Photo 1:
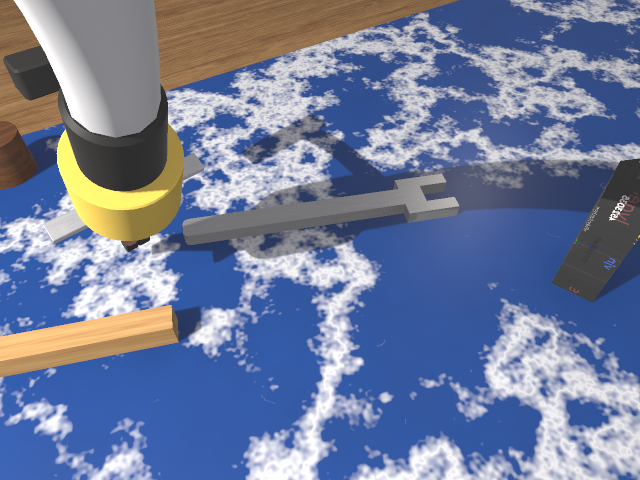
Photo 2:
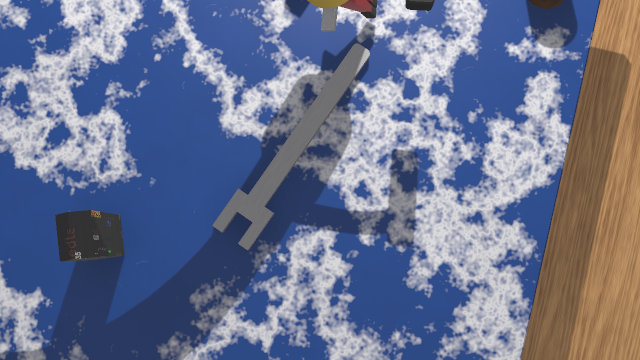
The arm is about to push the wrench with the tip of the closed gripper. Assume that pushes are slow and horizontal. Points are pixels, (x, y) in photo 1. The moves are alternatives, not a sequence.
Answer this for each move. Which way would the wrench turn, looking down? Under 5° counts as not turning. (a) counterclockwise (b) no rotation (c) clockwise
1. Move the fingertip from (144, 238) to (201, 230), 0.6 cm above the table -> b
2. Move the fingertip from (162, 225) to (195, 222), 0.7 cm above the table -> b
